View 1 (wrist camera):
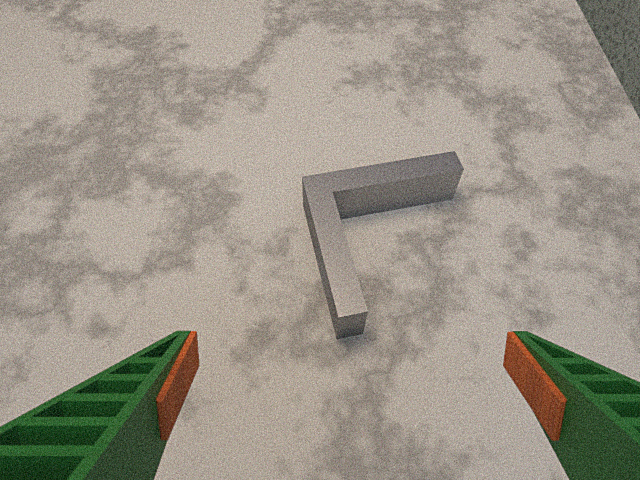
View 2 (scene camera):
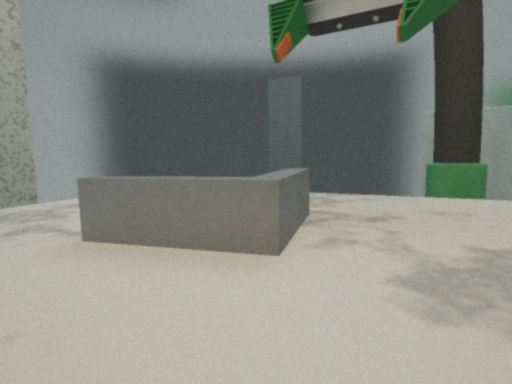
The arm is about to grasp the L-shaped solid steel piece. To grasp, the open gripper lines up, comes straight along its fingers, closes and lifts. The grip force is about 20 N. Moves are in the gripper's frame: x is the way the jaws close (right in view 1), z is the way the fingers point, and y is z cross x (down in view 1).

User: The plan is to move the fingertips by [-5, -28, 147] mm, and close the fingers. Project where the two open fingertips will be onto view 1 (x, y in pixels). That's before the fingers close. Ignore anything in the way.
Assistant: [248, 169] and [407, 170]

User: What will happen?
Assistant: The fingers miss it, and close on air.

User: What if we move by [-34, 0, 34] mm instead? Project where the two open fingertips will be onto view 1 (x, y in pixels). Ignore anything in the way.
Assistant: [124, 298] and [373, 299]

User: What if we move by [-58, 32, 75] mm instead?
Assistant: [113, 325] and [309, 326]

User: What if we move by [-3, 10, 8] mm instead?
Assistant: [196, 362] and [480, 362]

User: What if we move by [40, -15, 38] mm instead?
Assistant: [333, 255] and [584, 256]

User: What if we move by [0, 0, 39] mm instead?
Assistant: [223, 293] and [466, 294]

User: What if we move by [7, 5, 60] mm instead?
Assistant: [250, 284] and [467, 284]

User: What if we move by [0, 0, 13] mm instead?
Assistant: [208, 326] and [489, 327]

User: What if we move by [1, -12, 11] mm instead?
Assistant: [207, 295] and [498, 296]
